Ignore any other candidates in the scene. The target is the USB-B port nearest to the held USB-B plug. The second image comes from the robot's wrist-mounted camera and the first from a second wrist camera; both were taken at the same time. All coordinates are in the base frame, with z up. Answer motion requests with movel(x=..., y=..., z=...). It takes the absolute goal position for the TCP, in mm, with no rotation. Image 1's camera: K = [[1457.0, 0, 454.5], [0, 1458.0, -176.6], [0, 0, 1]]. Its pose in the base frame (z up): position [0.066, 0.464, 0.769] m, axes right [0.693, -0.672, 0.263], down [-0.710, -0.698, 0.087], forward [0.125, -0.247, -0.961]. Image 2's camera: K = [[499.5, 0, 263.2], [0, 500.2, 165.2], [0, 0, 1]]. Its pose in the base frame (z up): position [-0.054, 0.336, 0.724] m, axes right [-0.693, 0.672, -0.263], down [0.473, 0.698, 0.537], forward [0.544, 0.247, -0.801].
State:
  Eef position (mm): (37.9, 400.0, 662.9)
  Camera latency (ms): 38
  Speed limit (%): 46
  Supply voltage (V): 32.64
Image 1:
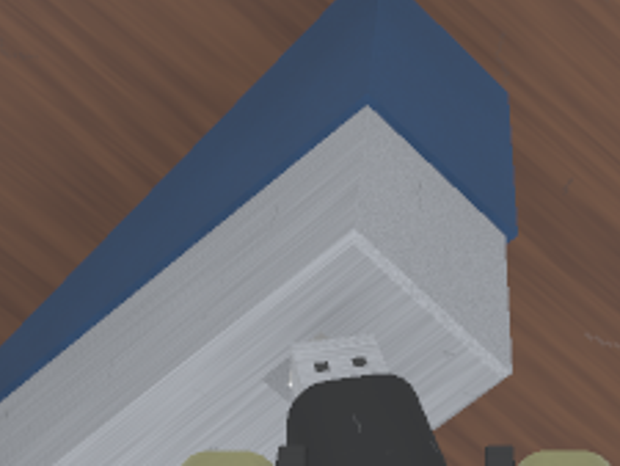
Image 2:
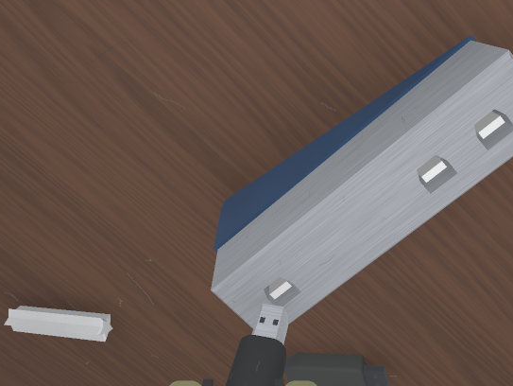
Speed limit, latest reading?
46%
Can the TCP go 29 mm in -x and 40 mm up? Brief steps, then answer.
Now at (37.9, 400.0, 662.9)
Move by (-29.0, 0.0, 40.0)
x: 37.9 - 29.0 = 8.9
y: 400.0 + 0.0 = 400.0
z: 662.9 + 40.0 = 702.9
Answer: movel(x=8.9, y=400.0, z=702.9)
